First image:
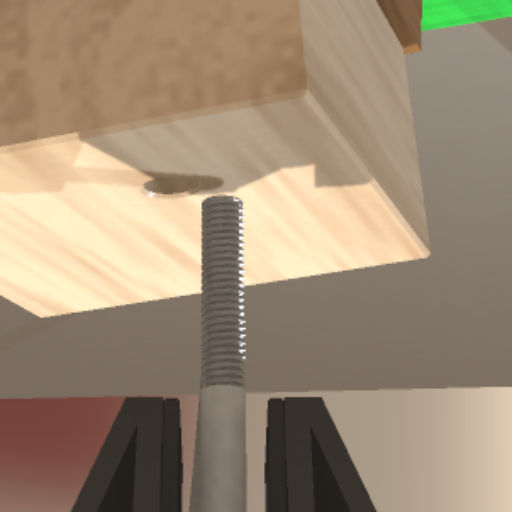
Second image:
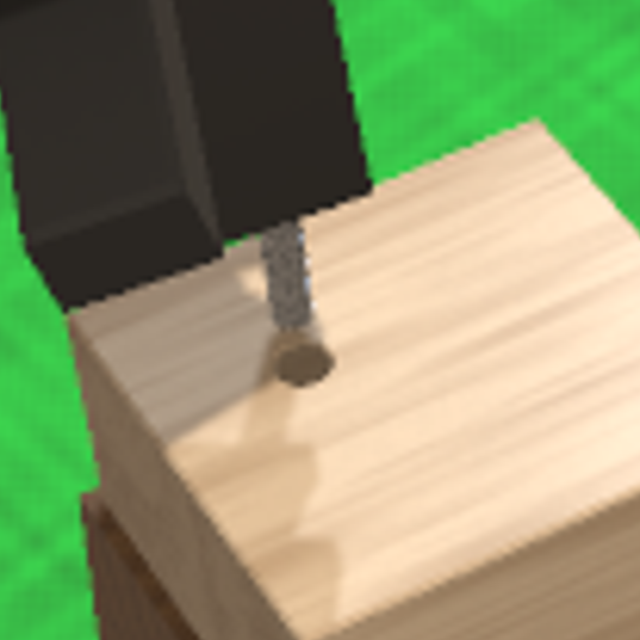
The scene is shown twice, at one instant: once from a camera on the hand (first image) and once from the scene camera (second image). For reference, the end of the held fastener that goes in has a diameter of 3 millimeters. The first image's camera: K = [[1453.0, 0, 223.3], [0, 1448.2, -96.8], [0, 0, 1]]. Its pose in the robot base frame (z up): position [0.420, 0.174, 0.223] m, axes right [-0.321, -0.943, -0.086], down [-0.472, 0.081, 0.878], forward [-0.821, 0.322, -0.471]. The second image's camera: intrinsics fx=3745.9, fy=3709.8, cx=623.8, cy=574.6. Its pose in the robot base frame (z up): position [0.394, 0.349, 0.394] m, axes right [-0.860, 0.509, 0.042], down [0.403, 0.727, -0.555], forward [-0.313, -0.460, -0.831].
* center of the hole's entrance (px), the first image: [171, 187]
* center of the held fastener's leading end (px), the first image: [222, 202]
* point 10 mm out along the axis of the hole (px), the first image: [177, 331]
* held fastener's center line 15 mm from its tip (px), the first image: [223, 426]
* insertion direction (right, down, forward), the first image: [-0.06, -0.86, 0.51]
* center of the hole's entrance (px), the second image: [302, 363]
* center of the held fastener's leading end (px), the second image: [292, 314]
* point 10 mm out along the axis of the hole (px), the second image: [287, 256]
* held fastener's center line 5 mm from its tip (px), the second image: [285, 264]
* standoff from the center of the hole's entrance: 1.2 mm
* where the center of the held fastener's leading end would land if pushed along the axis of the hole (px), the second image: [294, 327]
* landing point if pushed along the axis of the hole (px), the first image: [221, 185]
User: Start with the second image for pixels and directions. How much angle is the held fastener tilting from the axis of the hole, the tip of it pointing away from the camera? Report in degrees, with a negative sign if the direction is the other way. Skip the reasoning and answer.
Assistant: 3.1
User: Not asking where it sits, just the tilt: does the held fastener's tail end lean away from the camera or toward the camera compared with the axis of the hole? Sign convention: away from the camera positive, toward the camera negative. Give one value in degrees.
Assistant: -3.1
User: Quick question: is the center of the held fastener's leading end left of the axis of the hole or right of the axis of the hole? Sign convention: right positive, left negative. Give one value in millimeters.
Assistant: -0.2
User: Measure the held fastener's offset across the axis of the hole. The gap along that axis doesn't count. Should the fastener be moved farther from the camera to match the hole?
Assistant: No
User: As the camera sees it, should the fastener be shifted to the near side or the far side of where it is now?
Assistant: the near side
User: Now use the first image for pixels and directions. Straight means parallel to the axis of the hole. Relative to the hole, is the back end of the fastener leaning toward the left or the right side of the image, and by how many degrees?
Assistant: Toward the left side, 3.1 degrees
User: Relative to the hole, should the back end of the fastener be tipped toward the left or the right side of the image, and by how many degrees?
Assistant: Toward the right side, 3.1 degrees
